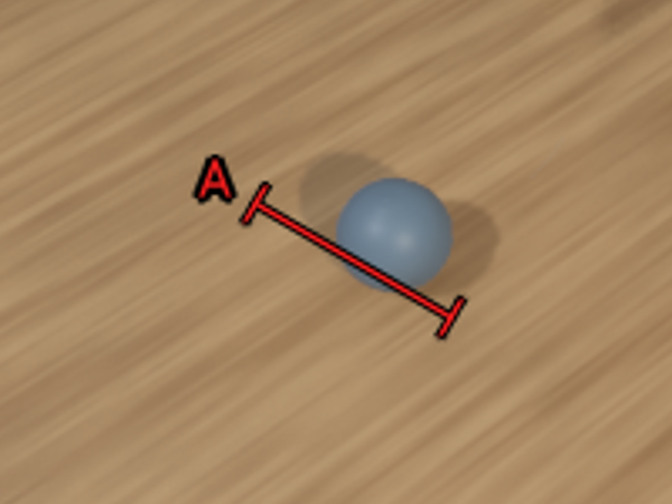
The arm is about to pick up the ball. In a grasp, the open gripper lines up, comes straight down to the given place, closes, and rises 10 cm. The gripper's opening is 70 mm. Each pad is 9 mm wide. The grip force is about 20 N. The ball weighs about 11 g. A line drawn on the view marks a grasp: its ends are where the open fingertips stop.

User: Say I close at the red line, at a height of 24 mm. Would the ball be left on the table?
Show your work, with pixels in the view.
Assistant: Open fingertips: (255, 203) and (451, 317)
Way in: clear.
The fingers overlap it by 4 mm from their tips.
They only catch its edge, so the first finger pushes it aside.
Answer: Yes.
